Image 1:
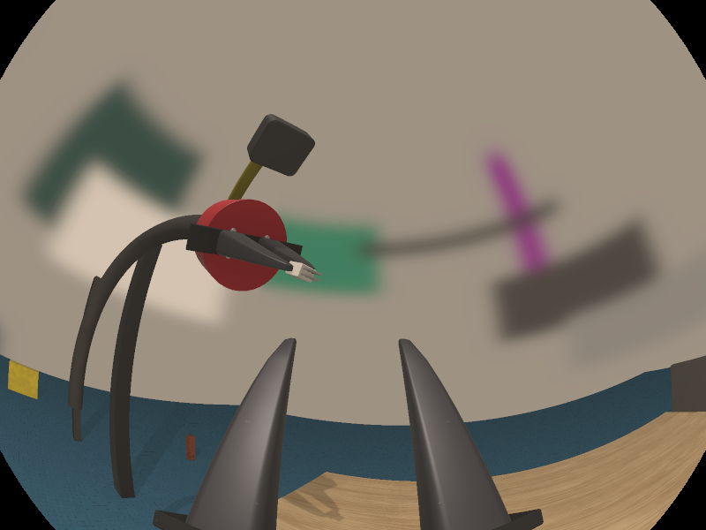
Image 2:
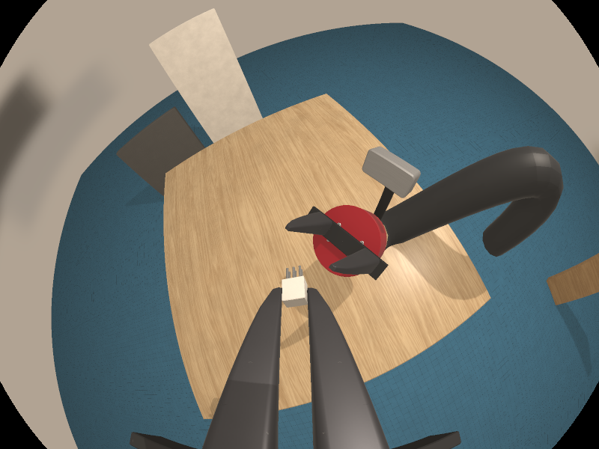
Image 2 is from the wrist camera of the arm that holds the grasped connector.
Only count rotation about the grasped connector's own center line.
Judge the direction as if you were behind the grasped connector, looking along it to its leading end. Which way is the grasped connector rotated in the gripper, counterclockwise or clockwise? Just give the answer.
Counterclockwise

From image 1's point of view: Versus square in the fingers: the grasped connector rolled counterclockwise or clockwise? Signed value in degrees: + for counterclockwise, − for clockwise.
-16
